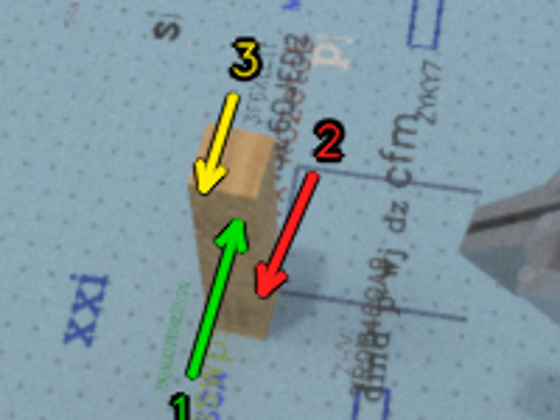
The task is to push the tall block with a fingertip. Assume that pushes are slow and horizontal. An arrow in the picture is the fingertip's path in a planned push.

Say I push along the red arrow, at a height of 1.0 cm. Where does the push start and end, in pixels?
From (312, 176) to (262, 291)

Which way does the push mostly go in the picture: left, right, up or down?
down

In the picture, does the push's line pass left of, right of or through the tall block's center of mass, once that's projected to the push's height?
Right of it

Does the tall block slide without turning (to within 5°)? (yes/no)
no
